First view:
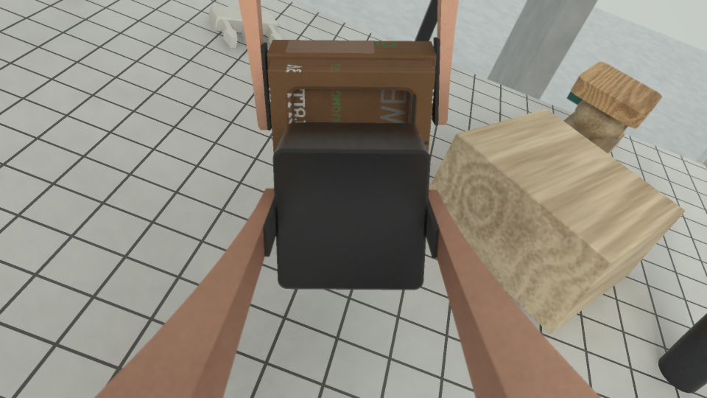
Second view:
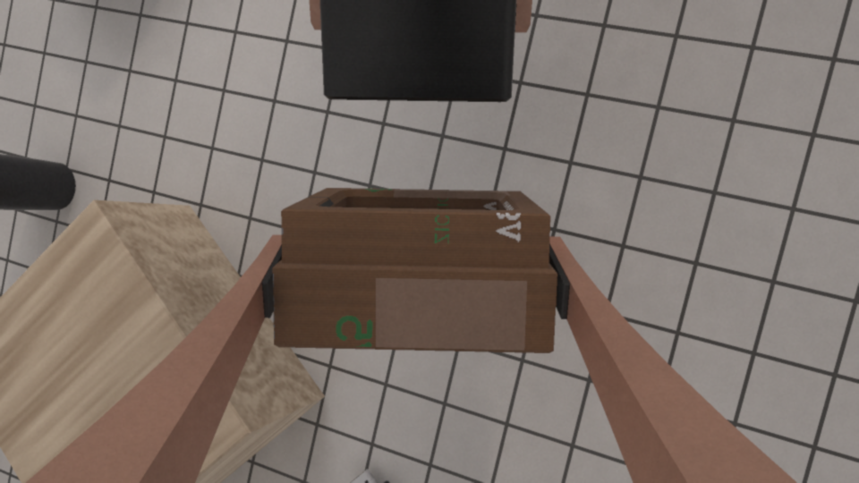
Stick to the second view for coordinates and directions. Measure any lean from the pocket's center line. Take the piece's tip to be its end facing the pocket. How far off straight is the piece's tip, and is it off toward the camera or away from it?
12°, away from the camera

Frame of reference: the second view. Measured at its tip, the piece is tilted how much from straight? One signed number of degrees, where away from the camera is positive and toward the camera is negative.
+12°

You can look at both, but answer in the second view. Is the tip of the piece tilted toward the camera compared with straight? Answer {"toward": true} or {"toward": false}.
{"toward": false}
